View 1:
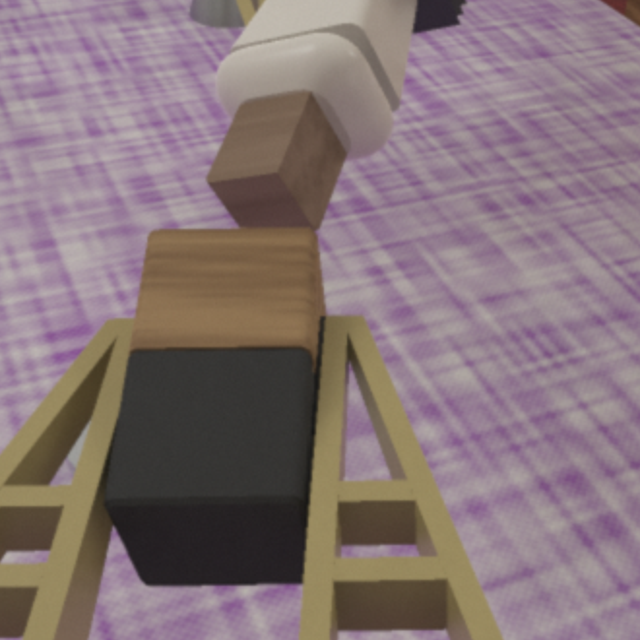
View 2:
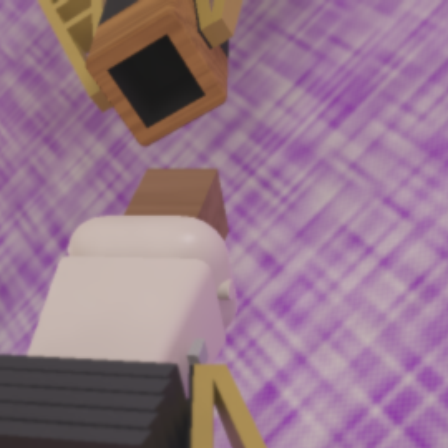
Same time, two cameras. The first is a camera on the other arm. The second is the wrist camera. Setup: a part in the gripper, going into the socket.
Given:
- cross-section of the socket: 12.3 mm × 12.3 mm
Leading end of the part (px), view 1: [261, 207]
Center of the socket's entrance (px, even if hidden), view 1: [242, 281]
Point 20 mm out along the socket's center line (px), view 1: [254, 157]
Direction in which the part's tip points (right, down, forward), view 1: [-0.22, 0.81, -0.55]
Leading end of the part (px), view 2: [189, 198]
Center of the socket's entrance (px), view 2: [156, 82]
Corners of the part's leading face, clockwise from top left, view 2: [150, 168], [217, 168], [227, 226], [164, 225]
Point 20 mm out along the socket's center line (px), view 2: [147, 134]
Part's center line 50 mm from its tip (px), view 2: [88, 426]
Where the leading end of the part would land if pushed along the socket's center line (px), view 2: [195, 135]
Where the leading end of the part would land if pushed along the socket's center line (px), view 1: [249, 341]
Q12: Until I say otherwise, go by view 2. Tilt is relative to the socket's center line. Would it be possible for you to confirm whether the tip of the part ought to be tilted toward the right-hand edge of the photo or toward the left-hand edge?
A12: It ought to be tilted toward the left-hand edge.
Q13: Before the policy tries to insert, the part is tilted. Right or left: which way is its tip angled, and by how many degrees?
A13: Right, 11.1 degrees
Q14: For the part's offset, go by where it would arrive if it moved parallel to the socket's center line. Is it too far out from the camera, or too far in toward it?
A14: Too far out from the camera, 8 mm.
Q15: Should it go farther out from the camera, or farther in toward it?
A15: Farther in toward the camera, 8 mm.
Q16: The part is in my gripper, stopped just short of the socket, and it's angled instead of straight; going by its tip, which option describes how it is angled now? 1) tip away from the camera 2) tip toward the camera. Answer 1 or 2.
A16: 2
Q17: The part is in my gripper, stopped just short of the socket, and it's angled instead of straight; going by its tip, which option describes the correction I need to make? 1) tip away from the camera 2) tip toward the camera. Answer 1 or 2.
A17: 1
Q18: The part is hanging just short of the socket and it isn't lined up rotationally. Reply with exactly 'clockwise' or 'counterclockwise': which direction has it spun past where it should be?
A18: clockwise
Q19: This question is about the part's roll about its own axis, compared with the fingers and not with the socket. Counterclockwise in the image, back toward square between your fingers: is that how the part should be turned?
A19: No
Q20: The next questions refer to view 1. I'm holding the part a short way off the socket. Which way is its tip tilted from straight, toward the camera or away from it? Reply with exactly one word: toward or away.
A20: away
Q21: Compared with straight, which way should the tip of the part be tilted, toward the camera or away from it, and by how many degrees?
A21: Toward the camera, 3.5°
